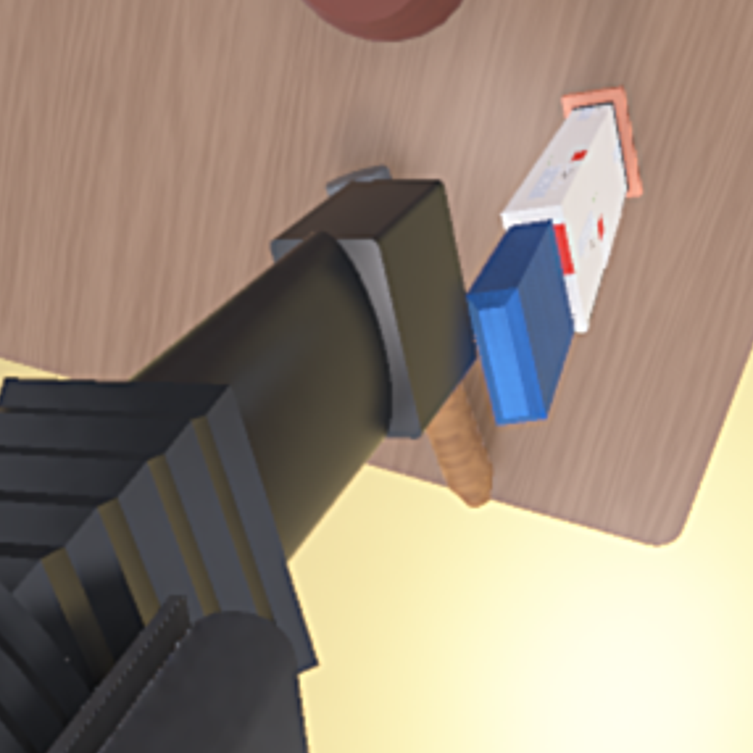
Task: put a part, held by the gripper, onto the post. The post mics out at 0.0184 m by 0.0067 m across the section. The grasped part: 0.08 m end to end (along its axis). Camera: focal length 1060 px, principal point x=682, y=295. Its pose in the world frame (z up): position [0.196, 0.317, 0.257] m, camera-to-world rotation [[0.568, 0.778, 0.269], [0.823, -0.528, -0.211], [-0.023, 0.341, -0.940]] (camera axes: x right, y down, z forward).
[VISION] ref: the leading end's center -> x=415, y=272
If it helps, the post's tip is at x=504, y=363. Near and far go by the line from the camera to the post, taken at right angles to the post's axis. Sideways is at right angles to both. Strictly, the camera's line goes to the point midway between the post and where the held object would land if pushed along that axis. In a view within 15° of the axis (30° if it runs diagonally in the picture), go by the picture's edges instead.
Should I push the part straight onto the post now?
Not yet. Tilt the part's rear end 5° right and 11° closer to the camera, pivoting on its leading end. Roll it 5° counterclockwise, as seen from its rear end. Move the part 15 mm right and 6 mm farther from the camera. Then push it straight on.

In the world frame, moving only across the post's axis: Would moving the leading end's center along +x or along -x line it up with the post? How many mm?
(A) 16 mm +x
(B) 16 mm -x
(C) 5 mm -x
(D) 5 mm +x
A

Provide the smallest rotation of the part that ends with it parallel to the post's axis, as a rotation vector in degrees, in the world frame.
[-12, 0, 0]

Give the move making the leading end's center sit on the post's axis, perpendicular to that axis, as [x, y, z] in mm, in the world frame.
[16.1, 0.3, 0.0]

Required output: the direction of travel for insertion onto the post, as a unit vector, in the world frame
[0.00, 0.00, -1.00]

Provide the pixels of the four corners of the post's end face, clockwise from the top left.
x=478, y=310, x=504, y=306, x=529, y=415, x=504, y=418

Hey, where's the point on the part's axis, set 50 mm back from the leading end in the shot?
x=152, y=545

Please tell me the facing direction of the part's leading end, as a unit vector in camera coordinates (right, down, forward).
[0.19, -0.45, 0.87]

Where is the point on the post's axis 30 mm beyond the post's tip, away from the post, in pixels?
x=449, y=484

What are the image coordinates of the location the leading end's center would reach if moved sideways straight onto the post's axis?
x=500, y=372

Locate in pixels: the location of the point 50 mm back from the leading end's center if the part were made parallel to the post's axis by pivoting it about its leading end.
x=243, y=484

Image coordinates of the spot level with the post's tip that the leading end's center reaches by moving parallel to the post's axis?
x=421, y=265
